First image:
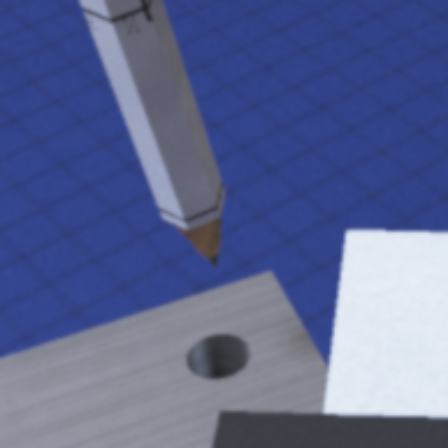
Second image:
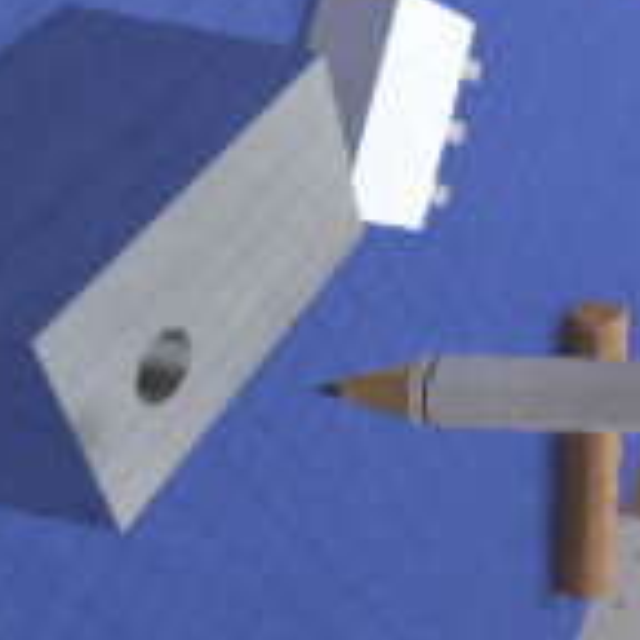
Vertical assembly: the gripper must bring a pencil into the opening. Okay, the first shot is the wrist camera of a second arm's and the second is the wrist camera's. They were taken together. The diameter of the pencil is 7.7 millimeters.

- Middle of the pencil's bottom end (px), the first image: (215, 264)
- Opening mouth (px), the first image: (218, 356)
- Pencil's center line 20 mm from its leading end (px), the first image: (173, 146)
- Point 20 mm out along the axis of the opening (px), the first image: (195, 237)
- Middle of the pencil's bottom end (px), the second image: (318, 388)
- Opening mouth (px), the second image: (164, 367)
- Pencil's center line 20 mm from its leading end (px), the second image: (517, 393)
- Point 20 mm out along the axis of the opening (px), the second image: (351, 404)
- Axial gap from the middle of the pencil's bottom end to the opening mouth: 18 mm
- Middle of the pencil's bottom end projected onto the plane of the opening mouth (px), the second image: (149, 354)
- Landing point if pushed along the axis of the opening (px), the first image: (234, 369)
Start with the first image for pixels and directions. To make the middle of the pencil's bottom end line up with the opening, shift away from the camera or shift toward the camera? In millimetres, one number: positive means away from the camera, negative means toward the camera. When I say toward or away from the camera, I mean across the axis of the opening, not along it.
3
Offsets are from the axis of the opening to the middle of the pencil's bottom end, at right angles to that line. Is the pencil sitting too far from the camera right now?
No
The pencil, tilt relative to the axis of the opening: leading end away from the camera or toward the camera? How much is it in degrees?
7.6 deg away
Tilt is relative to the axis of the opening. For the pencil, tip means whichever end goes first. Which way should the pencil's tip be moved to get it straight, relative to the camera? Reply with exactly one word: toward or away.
toward
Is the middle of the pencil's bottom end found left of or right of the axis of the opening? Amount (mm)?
2 mm right
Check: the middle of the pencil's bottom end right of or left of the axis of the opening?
Right
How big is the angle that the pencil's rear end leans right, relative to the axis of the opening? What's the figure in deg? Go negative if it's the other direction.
-6.1
